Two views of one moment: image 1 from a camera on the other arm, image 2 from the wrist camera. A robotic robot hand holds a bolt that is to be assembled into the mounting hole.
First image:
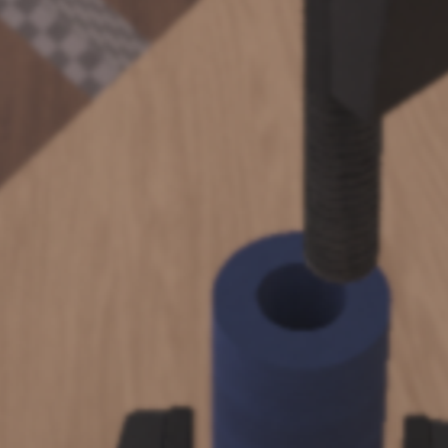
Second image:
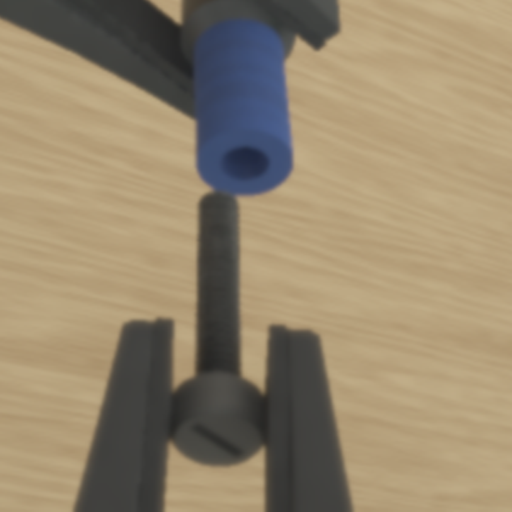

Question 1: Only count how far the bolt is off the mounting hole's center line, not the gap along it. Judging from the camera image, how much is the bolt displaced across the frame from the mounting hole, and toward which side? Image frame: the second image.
2.7 mm toward the left

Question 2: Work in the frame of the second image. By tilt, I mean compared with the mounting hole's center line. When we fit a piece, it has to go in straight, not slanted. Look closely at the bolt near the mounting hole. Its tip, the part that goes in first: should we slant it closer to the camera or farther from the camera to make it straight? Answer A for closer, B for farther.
A

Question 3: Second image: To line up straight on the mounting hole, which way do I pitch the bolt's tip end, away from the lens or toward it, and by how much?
Toward the lens, 3°

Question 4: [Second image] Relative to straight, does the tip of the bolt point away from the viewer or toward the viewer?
away

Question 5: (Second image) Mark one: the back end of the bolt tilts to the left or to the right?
left

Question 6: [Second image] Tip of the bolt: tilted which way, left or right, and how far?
2° to the right

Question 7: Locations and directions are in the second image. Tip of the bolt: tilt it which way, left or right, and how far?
2° to the left
